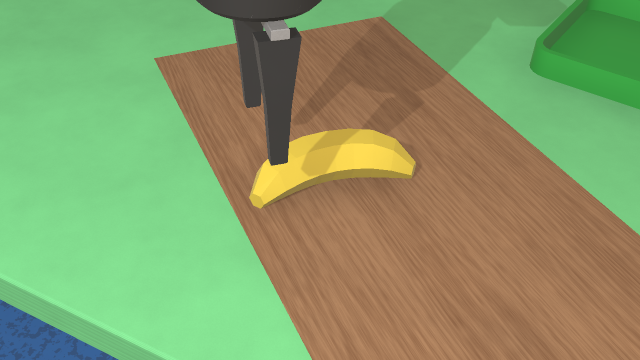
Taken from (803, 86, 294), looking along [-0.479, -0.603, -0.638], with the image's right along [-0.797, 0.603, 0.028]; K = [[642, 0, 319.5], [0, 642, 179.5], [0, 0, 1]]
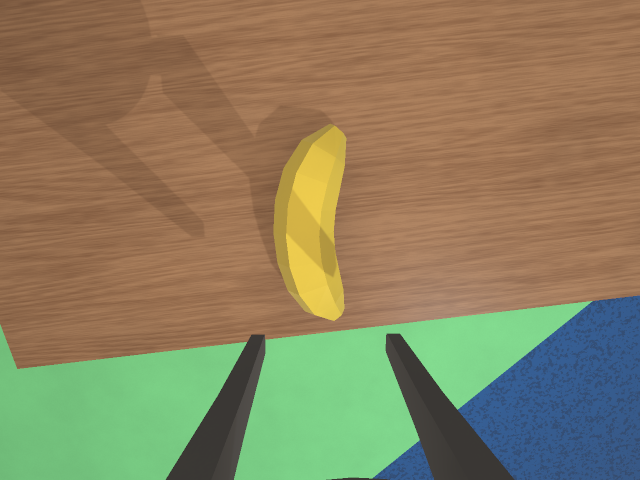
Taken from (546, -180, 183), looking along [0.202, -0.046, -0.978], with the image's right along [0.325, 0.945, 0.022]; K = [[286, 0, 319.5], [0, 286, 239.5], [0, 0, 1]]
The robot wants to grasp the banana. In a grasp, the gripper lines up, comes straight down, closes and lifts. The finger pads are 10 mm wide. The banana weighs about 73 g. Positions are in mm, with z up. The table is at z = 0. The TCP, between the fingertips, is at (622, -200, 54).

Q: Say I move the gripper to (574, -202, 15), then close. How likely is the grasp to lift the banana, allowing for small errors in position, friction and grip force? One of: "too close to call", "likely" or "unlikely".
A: too close to call

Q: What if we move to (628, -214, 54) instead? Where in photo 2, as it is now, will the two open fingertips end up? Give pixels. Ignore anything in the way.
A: (243, 360) and (362, 358)

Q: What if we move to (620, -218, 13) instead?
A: (248, 312) and (342, 311)
